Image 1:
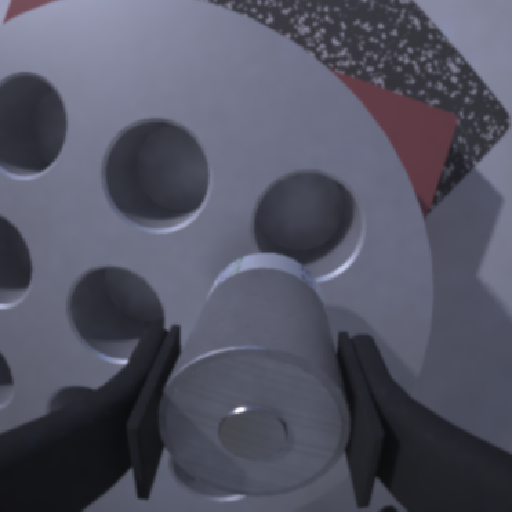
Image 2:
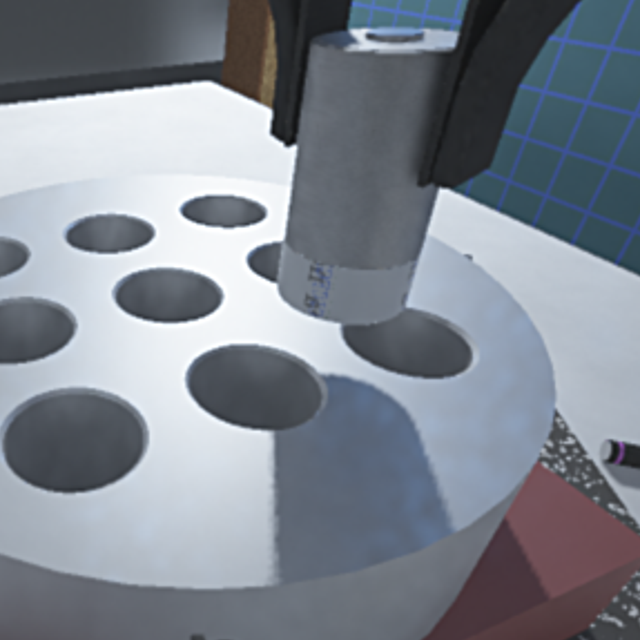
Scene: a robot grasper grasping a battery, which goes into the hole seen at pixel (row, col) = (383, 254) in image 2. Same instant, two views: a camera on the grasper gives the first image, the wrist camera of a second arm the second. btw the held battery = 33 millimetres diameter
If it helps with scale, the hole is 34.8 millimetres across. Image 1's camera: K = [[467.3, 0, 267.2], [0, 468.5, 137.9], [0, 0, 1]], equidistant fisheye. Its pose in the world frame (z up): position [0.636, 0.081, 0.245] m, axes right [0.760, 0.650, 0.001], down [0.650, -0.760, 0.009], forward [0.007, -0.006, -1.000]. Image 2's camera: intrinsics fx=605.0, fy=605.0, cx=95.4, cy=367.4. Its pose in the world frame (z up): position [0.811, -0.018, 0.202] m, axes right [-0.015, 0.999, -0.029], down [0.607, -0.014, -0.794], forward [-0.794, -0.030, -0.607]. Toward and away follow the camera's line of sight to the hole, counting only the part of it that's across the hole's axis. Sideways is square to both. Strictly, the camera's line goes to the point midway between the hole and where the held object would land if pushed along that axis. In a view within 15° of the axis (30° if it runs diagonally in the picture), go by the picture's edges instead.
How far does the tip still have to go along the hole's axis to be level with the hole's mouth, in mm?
17 mm
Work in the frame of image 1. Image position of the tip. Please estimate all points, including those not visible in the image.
(266, 307)
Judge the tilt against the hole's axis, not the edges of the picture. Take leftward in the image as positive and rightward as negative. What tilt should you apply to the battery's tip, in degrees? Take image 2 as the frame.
1.6°
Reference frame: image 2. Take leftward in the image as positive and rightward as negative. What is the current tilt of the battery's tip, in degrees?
-1.6°
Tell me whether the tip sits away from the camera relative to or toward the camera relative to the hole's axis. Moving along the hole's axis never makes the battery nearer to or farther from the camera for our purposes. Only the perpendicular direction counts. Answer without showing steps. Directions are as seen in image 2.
away
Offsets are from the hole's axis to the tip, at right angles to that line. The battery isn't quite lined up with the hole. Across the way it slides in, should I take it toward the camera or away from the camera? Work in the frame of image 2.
toward
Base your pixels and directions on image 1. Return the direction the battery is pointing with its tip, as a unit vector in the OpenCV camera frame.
[0.03, -0.01, 1.00]
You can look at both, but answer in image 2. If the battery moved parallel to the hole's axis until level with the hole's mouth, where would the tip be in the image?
(326, 346)
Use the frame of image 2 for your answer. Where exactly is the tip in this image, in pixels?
(339, 293)
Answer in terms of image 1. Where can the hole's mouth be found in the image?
(257, 365)
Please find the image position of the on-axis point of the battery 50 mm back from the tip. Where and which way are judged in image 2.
(381, 94)
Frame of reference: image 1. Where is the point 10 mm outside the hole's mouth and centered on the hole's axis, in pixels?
(257, 379)
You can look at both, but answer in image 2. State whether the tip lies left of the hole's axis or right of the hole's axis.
right
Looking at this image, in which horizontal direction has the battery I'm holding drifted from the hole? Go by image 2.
To the right.
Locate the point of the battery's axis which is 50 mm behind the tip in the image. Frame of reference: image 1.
(256, 398)
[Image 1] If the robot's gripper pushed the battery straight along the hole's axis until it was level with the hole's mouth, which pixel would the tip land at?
(266, 288)
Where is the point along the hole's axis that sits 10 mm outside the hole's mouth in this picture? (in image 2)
(259, 352)
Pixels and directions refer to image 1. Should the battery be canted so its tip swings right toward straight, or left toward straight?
Left
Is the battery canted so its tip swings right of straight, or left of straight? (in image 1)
Right
